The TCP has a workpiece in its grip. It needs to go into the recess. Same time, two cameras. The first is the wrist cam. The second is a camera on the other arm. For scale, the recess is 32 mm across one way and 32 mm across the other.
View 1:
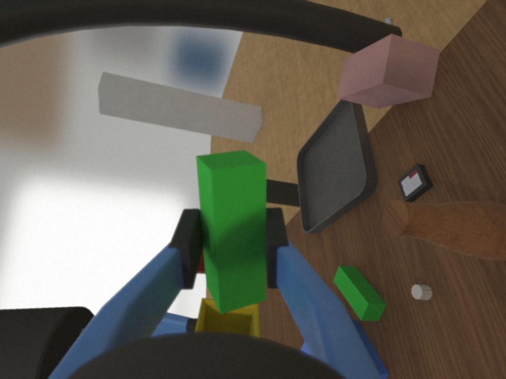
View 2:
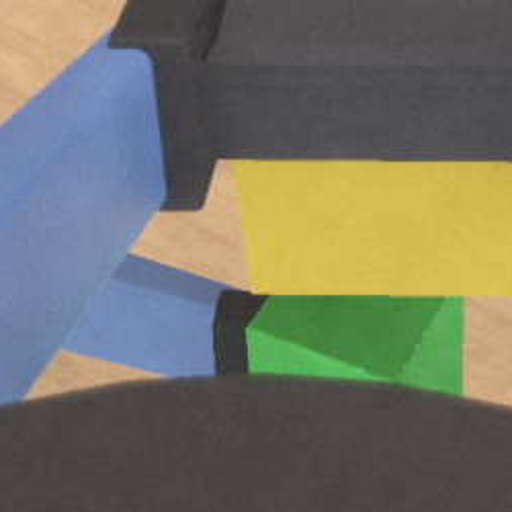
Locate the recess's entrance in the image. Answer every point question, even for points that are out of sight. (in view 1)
(228, 321)
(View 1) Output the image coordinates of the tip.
(235, 292)
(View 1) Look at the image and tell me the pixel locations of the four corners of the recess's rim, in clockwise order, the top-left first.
(206, 301), (254, 306), (254, 344), (199, 339)
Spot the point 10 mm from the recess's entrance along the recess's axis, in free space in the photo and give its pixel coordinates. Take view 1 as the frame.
(230, 308)
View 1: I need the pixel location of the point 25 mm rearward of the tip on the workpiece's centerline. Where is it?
(233, 255)
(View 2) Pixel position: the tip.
(358, 295)
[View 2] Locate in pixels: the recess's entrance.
(399, 184)
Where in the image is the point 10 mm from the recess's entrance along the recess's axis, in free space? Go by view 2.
(401, 228)
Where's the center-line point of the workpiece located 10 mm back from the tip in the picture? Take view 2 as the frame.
(359, 340)
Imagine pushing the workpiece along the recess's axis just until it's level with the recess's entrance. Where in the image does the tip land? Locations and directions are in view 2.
(349, 178)
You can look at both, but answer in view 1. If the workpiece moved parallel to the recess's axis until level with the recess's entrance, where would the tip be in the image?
(229, 331)
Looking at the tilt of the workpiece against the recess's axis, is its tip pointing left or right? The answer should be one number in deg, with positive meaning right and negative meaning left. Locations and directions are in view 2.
2
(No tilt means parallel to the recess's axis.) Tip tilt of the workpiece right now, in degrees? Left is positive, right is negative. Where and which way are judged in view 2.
-2°
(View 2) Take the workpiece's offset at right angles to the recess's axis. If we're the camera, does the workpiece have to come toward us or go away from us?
toward us
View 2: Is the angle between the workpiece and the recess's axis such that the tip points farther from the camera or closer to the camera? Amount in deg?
8° farther
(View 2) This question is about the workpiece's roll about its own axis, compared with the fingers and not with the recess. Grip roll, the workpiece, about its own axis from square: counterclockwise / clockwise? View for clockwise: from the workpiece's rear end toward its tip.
Counterclockwise
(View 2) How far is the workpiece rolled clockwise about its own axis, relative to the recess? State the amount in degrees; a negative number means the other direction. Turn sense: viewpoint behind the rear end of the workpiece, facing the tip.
-23
